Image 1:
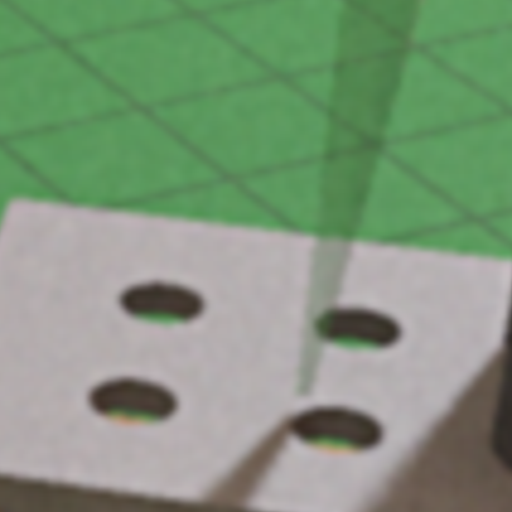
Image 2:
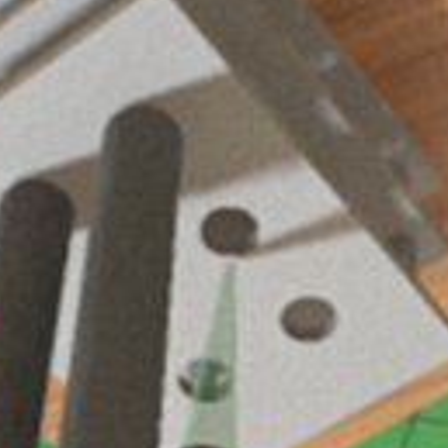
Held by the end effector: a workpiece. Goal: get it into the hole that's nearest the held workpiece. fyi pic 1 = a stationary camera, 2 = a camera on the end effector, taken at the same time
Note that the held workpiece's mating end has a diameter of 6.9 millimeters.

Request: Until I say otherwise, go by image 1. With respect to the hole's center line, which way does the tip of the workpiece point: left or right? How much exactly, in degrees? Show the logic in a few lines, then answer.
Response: Tip at [303, 392]
30 mm back along its center line: [368, 68]
If it were straight, that would be at [348, 69]
The difference has a component of 19.3 px right
At about 12.87 px/mm, that's 19.3 / 12.87 = 1.5 mm
Its tail end leans asin(1.5 / 30) = 3° that way, so its tip points left
Answer: 3° left

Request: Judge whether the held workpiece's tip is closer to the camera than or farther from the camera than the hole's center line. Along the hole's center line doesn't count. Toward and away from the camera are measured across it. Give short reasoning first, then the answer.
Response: Image 1: tip at [303, 392], hole at [337, 429]
Image 2: tip at [230, 266], hole at [229, 232]
Let g be the gap along the axis, d the offset away from image 1's camera, and s the offset to the right in image 1
s ≈ -3.3 mm
In image 1 it looks 2.8 mm out along the axis: 0.85 g + 0.52 d = 2.8
In image 2 it looks 0.3 mm across the axis (right is positive): -0.76 d - 0.65 s = 0.3
Solving: g = 1.8 mm, d = 2.4 mm
Answer: farther
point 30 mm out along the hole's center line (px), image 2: [224, 375]
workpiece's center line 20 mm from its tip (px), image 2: [219, 356]
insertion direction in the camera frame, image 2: [0.01, -0.66, 0.75]
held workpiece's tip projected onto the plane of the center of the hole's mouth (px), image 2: [231, 258]
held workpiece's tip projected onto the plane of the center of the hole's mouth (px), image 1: [301, 410]
